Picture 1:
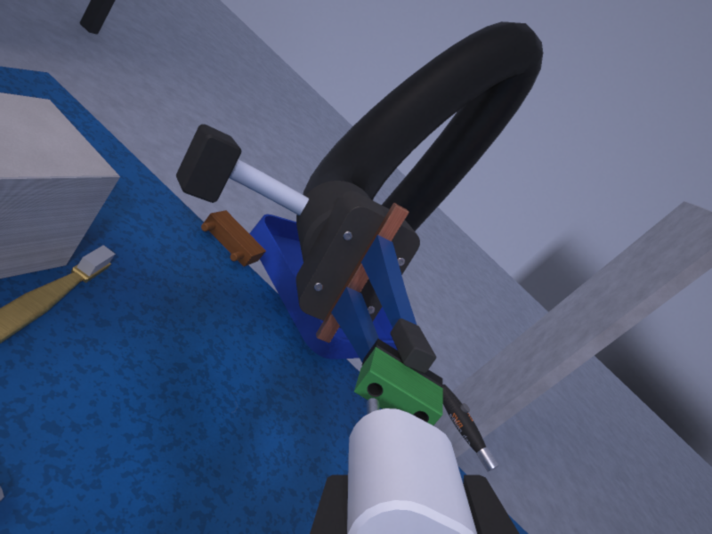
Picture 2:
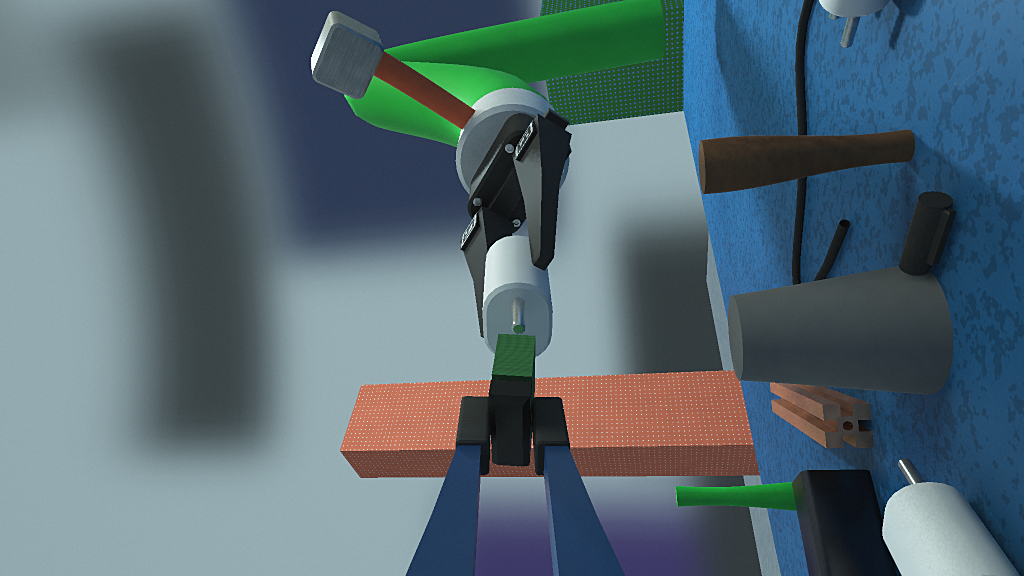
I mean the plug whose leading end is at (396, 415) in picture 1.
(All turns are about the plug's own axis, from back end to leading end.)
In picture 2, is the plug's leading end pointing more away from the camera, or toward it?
Toward
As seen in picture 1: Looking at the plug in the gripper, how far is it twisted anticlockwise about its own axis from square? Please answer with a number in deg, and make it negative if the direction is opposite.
-31
